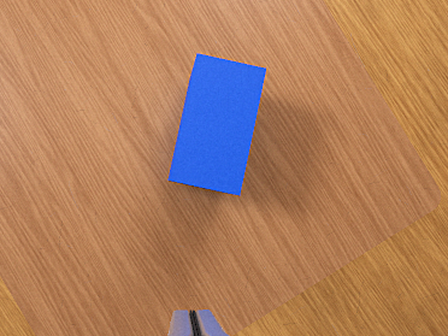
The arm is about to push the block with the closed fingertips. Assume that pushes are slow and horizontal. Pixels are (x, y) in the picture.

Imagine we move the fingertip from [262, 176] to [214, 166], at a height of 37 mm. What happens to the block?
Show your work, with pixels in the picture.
In the picture, it goes mostly left.
The center of mass is at [211, 130].
The push's line passes below the center of mass.
Pushing left, below the center of mass, turns it clockwise.
Answer: It slides, and turns clockwise by about 30° (seen from above).
